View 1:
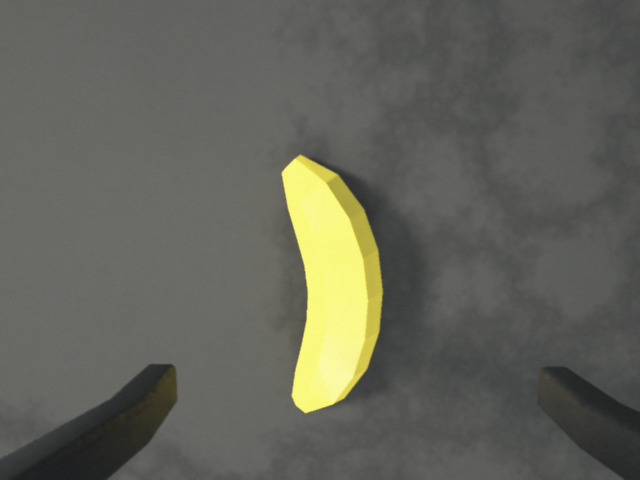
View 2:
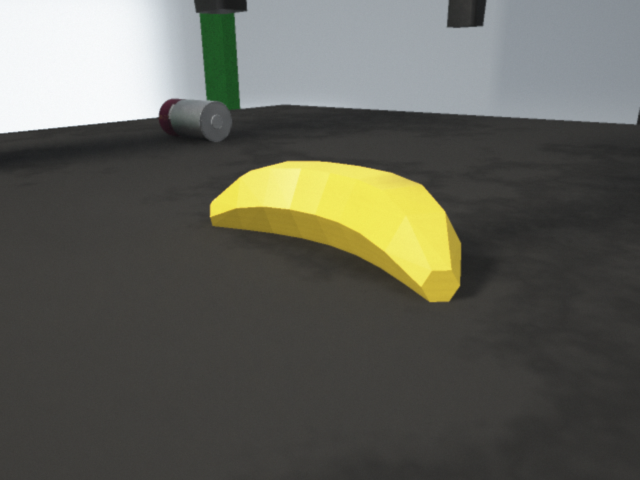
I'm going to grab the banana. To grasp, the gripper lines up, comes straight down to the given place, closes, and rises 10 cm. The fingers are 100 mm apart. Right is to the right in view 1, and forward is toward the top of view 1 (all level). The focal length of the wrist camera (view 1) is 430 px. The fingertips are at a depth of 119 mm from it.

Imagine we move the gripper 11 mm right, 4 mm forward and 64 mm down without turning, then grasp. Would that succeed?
Yes.
